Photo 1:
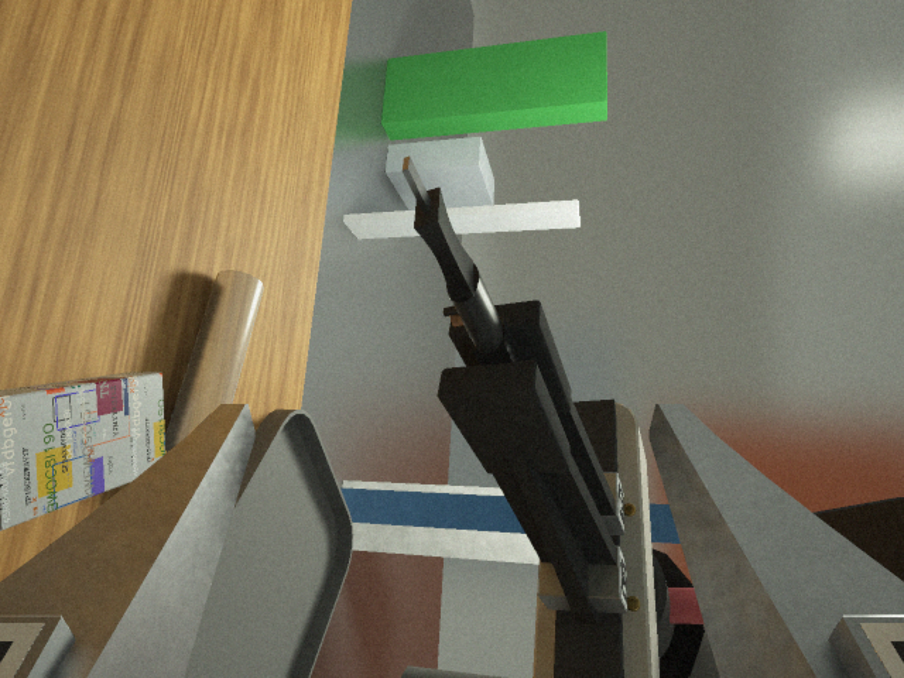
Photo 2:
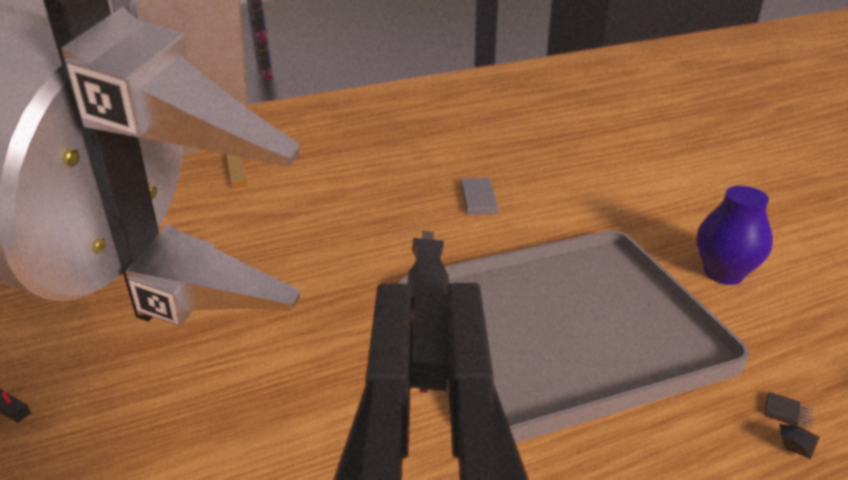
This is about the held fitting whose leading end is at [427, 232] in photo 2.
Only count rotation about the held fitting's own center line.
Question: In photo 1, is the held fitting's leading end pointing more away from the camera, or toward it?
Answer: Toward

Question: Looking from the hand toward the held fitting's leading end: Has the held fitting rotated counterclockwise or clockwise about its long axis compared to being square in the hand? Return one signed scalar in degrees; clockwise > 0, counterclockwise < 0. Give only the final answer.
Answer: 7
